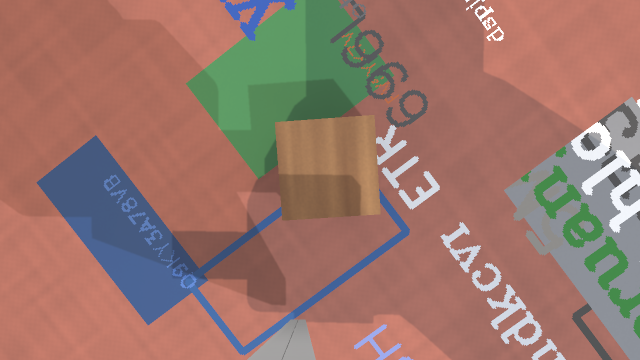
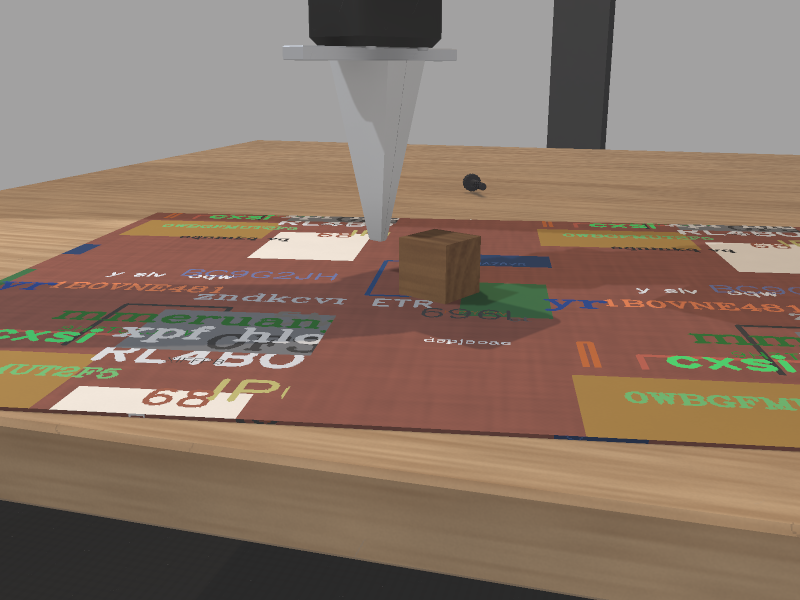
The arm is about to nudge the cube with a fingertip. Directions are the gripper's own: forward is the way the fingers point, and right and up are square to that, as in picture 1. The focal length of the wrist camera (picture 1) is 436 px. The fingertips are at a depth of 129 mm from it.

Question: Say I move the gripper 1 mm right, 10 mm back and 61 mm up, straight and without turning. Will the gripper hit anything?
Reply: Yes.
